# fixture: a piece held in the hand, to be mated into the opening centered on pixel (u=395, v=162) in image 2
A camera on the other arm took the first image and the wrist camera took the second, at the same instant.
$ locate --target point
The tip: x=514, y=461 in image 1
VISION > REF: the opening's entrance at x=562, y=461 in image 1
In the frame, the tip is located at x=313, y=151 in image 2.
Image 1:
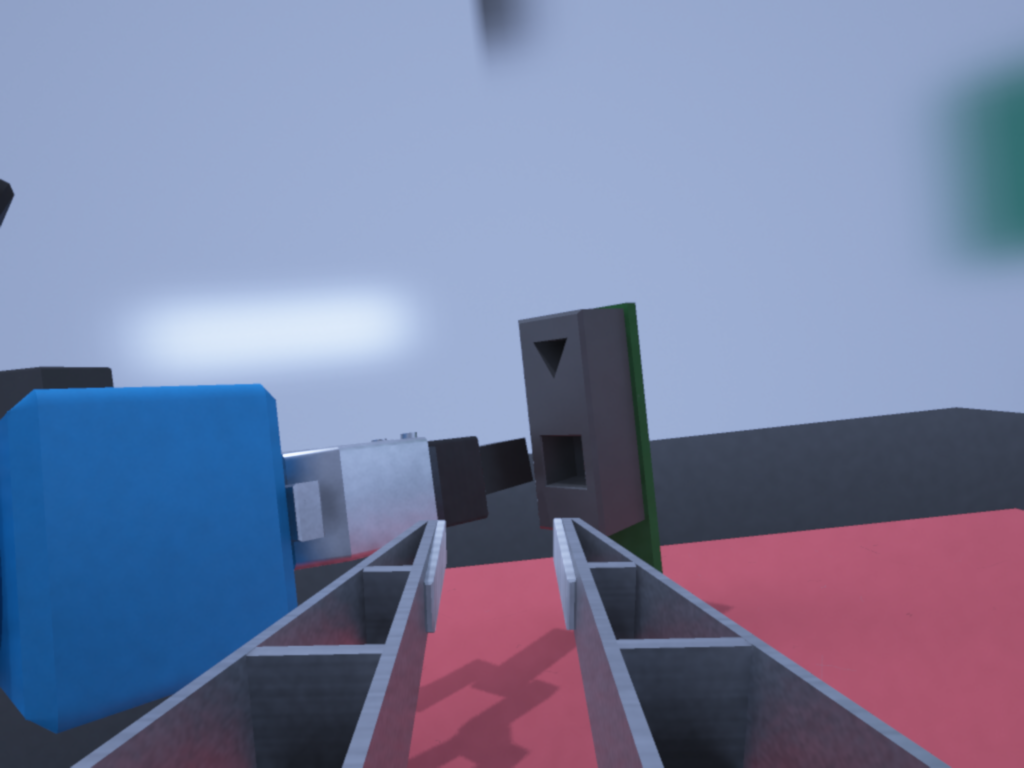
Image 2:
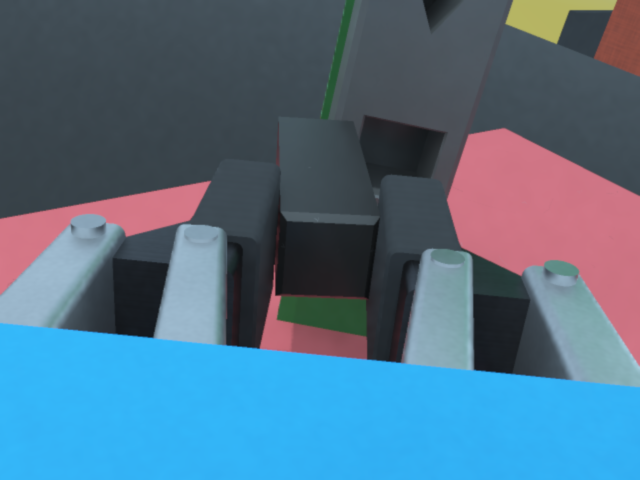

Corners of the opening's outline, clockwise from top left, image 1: x=540, y=436, x=580, y=436, x=585, y=488, x=545, y=485
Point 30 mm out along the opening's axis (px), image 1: x=507, y=477
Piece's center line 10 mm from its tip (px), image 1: x=497, y=465
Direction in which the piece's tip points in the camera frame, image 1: [0.62, -0.06, 0.78]
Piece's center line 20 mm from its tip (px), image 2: x=317, y=188
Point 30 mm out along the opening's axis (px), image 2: x=403, y=222
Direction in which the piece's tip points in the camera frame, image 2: [-0.05, -0.48, 0.87]
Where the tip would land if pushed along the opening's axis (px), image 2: x=313, y=143
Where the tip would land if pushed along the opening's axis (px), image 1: x=523, y=458

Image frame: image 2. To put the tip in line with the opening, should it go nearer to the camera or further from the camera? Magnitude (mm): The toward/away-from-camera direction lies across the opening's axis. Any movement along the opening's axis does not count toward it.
5.6 mm further

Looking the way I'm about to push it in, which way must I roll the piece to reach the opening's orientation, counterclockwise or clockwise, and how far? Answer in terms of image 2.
Clockwise, 7°.

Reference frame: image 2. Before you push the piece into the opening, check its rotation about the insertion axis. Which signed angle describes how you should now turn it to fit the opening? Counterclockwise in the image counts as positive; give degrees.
-7°

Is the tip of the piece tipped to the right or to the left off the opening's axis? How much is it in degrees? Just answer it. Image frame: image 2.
5° left

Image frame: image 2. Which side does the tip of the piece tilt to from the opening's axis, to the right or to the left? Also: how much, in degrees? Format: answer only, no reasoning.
5° left

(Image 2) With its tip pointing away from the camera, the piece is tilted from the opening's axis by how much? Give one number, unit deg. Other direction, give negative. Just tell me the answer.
0

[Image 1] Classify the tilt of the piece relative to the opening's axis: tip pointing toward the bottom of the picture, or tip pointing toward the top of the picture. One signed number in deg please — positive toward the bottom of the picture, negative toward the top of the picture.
1

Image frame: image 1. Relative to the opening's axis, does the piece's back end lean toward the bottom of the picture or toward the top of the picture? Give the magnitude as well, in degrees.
1° up
